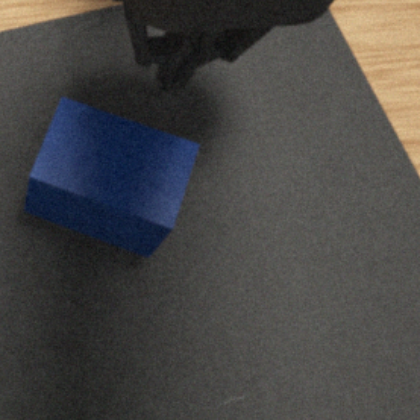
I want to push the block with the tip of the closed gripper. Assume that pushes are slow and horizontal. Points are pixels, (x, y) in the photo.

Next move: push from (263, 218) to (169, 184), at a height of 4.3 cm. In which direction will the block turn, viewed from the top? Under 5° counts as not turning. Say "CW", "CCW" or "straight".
straight
